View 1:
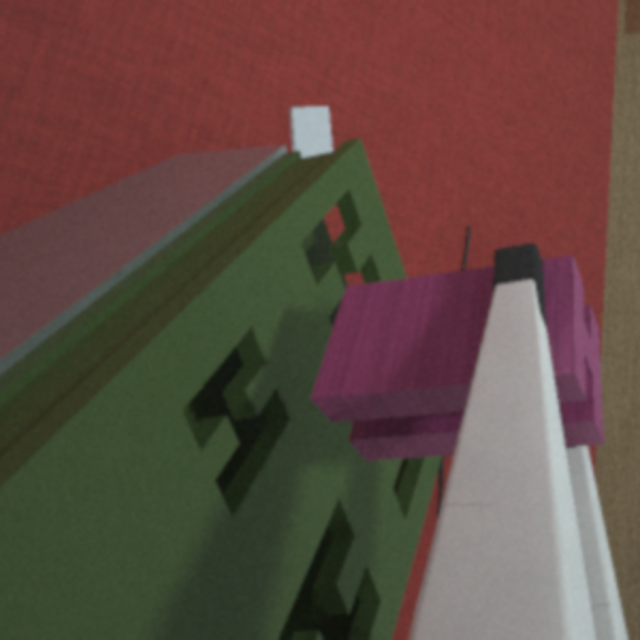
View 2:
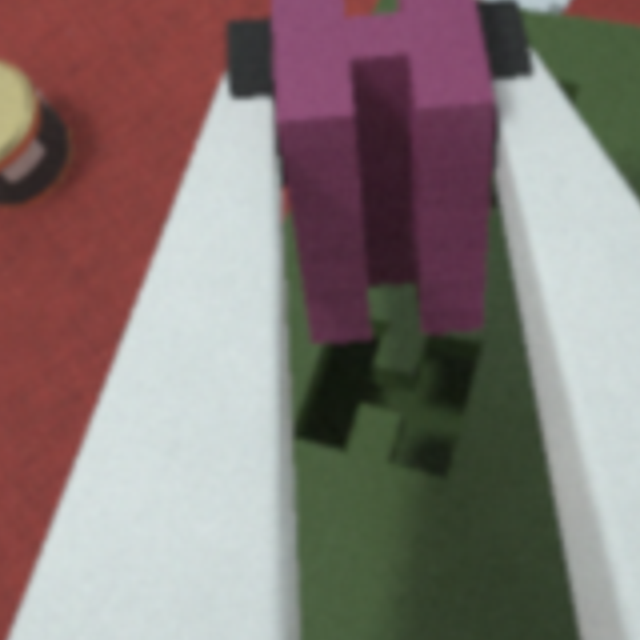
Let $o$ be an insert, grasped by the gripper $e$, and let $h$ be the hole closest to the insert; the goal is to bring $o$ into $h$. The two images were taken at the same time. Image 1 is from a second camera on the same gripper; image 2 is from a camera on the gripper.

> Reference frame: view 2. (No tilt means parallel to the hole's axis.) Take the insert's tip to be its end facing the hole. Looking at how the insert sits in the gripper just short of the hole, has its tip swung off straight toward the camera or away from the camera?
Its tip has swung 2° away from the camera.
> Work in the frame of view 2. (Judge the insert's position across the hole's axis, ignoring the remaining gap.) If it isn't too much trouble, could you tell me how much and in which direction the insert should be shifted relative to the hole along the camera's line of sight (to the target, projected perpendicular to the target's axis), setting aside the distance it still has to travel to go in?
8 mm toward the camera
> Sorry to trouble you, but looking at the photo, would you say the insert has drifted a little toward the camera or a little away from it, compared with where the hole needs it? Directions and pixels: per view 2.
away
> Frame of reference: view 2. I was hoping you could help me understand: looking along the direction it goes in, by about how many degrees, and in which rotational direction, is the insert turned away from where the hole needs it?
21° counterclockwise
